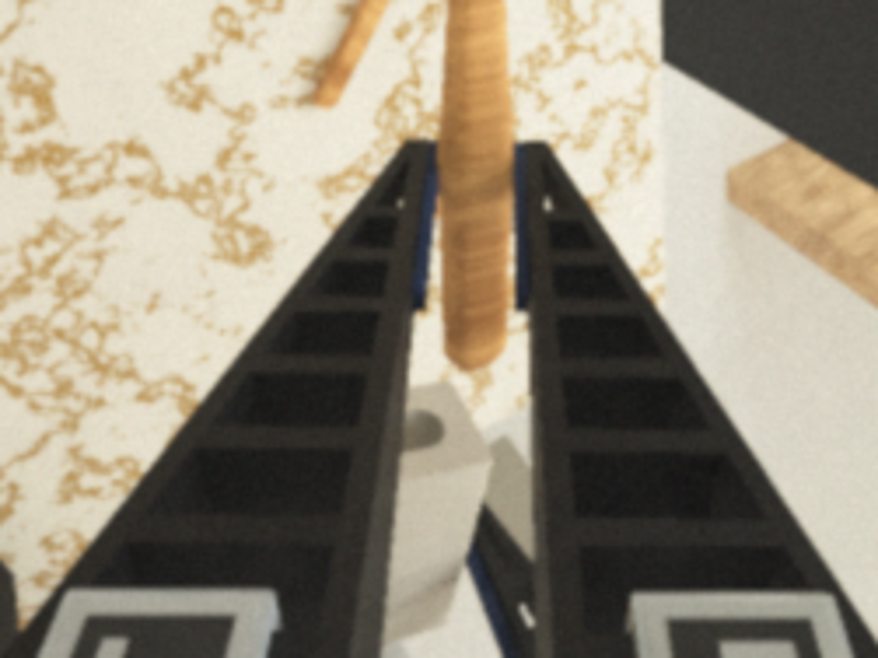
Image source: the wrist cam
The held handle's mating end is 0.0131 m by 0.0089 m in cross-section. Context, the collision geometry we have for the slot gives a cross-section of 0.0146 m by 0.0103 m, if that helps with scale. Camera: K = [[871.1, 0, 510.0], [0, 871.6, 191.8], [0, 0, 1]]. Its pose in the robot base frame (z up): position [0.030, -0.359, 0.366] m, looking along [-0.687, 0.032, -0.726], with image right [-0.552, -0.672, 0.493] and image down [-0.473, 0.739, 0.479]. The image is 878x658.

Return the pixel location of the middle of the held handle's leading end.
(474, 360)
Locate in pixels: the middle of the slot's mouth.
(409, 430)
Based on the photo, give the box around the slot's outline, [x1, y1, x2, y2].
[374, 409, 445, 452]
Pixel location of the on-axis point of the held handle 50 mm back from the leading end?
(475, 151)
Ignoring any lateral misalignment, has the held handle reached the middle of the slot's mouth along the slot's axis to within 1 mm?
No
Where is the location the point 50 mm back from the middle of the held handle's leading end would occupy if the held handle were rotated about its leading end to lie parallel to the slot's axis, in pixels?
(525, 144)
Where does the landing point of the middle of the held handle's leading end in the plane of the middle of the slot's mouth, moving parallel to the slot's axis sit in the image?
(464, 404)
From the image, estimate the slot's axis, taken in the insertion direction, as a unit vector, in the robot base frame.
[-0.63, 0.78, -0.05]
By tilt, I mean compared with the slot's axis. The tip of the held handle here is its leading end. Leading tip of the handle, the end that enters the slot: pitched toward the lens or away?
Away
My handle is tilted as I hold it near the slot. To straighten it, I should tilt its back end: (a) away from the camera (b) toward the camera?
a
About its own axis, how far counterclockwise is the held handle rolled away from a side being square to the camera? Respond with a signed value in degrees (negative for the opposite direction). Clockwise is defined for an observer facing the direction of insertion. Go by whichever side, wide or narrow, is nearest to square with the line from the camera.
23
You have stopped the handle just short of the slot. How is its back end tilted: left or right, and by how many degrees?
Left, 9°
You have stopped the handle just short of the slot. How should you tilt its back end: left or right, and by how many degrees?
Right, 9°
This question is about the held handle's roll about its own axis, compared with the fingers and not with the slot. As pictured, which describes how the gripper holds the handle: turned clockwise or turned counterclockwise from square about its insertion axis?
It's held turned counterclockwise from square.
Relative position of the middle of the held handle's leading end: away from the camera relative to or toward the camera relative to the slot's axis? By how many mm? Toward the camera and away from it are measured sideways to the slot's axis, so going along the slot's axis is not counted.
Away, 10.2 mm
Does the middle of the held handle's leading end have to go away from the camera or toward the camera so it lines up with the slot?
Toward
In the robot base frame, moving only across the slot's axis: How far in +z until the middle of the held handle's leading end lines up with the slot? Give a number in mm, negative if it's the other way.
2.9
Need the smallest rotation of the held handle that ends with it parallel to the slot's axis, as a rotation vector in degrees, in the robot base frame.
[0, -1, -11]
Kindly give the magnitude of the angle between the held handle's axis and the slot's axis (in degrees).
11°
